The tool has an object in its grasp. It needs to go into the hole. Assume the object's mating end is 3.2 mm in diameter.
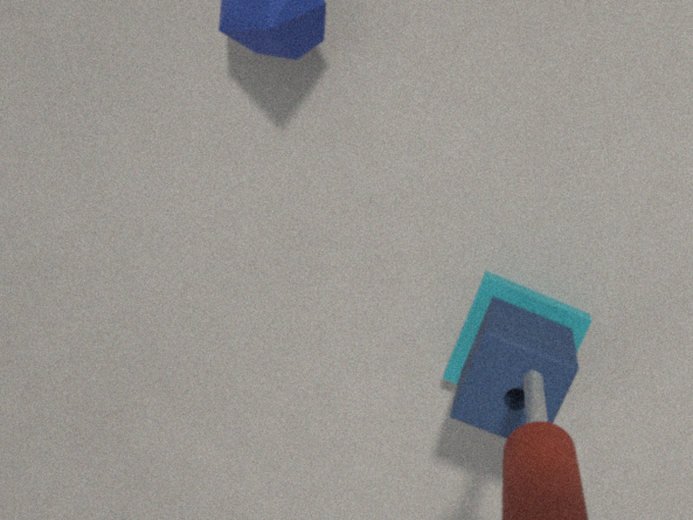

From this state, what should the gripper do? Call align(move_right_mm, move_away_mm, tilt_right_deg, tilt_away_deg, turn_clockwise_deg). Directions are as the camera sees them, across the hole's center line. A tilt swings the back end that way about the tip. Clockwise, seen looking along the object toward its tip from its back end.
align(-2.8, 7.9, -2, 0, 0)
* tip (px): (532, 370)
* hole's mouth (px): (516, 399)
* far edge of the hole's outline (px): (515, 410)
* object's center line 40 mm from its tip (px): (541, 480)
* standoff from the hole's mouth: 6 mm
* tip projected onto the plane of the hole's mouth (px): (532, 359)
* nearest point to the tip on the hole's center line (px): (515, 411)
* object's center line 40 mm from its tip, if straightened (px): (532, 481)
